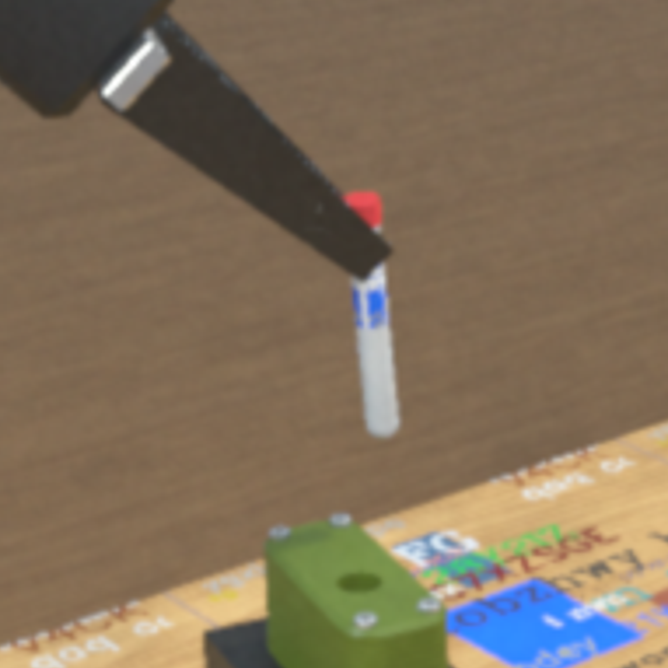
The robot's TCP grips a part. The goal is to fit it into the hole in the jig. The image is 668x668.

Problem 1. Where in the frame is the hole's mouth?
[359, 582]
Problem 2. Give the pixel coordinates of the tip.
[383, 436]
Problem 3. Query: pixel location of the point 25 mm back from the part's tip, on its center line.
[375, 349]
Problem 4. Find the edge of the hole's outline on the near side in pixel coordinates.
[359, 592]
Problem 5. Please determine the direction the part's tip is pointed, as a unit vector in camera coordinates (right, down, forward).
[0.08, 0.92, 0.39]
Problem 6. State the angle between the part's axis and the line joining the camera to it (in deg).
63
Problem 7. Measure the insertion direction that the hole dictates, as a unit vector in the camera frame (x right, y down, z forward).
[0.02, 0.95, 0.32]
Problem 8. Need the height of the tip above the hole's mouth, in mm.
23
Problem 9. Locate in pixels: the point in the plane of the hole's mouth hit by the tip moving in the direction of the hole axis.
[386, 518]
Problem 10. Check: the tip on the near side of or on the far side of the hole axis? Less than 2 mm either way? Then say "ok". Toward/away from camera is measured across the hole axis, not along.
Far side
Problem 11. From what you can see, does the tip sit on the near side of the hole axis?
No
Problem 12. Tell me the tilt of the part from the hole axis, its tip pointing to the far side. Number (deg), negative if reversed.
4
